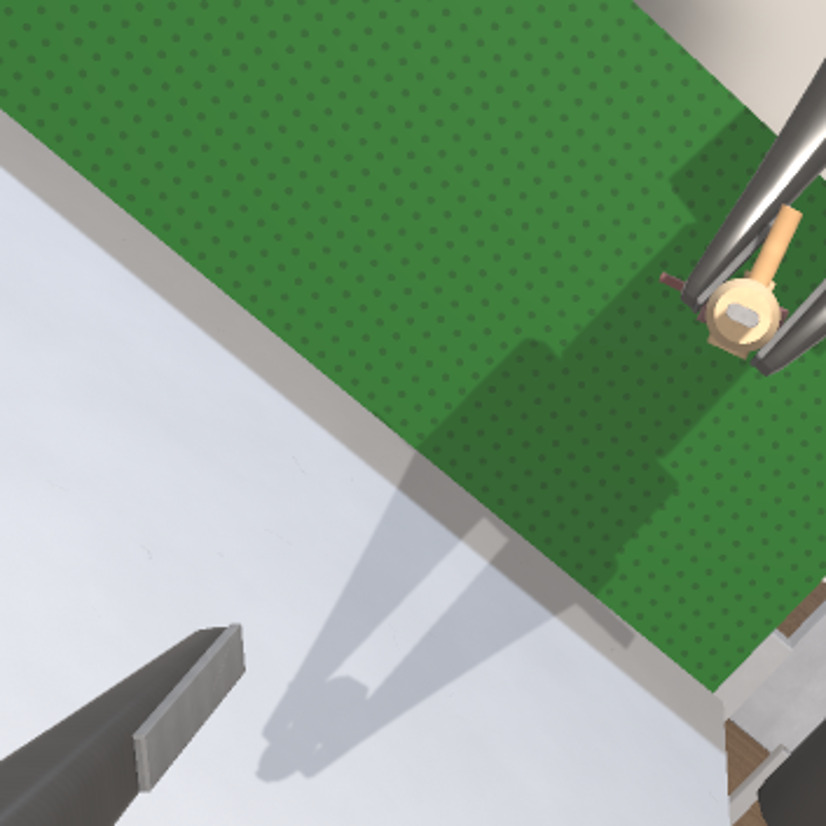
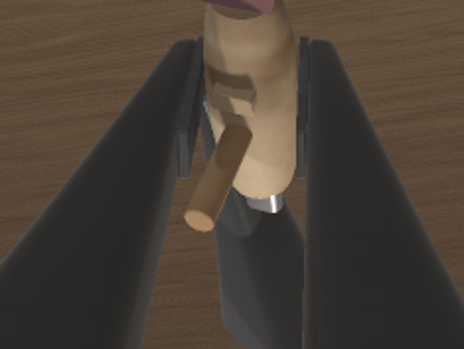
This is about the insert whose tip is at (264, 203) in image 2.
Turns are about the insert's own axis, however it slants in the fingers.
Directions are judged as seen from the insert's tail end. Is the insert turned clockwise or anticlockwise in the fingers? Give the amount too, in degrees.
clockwise, 17.2 degrees
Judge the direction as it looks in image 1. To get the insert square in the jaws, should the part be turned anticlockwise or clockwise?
clockwise
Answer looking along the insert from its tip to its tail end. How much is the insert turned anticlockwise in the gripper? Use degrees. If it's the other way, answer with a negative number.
+17.2
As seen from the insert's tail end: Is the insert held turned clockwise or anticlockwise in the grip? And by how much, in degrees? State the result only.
clockwise, 17.2 degrees
